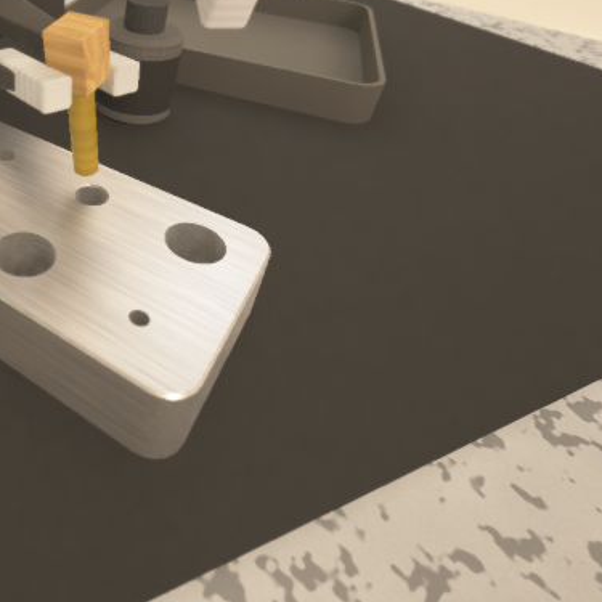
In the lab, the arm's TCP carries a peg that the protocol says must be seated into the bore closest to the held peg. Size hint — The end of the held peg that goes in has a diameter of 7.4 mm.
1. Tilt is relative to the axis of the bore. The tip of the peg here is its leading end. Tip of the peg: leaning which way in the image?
Right

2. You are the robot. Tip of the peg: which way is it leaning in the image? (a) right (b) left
a

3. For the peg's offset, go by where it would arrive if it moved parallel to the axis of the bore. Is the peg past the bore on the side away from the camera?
Yes

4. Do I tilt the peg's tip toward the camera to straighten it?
Yes.

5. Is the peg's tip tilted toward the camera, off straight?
No.

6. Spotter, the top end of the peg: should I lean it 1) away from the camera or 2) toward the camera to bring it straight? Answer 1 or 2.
1

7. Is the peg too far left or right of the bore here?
left

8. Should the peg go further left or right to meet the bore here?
right

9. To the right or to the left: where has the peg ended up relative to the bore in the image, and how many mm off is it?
To the left, 2.4 mm
